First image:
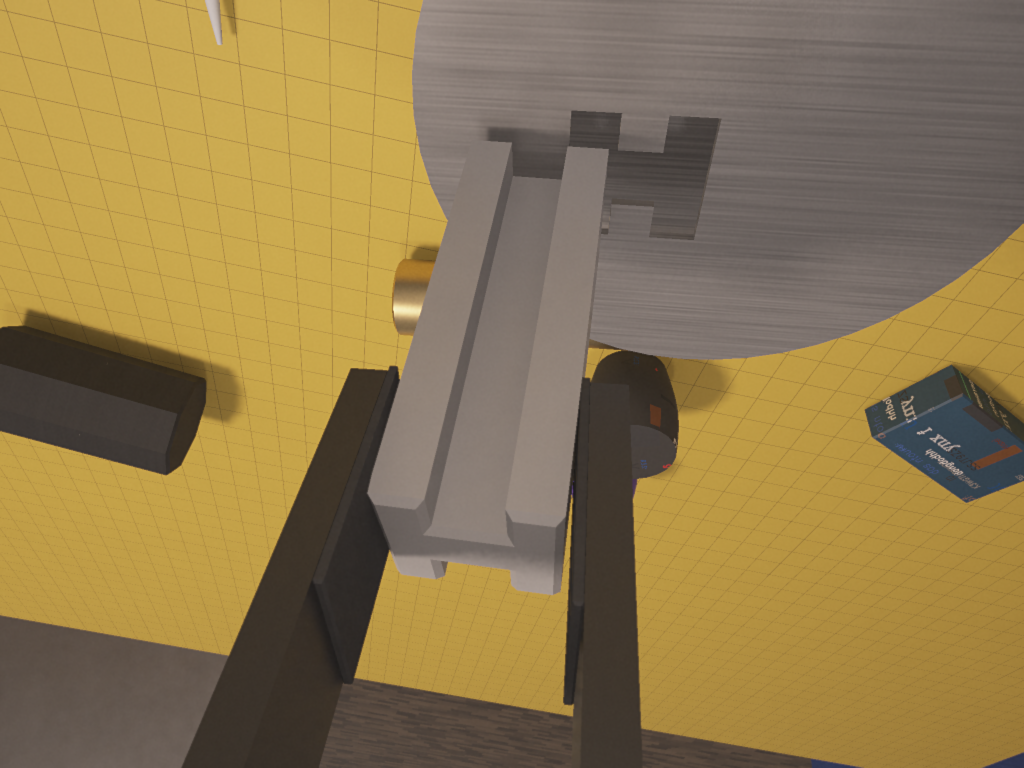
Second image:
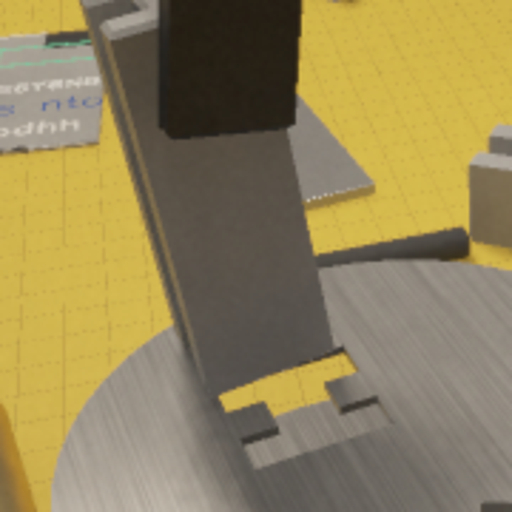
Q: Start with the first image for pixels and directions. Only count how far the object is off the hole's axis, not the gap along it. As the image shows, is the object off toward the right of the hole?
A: No
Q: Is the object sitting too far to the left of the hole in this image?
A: Yes
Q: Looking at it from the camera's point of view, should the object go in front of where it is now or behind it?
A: front
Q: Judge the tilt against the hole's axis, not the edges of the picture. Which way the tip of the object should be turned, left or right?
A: It should be turned to the left.
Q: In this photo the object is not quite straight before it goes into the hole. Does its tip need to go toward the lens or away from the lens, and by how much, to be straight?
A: Away from the lens, 5°
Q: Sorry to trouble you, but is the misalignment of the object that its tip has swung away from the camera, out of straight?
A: No
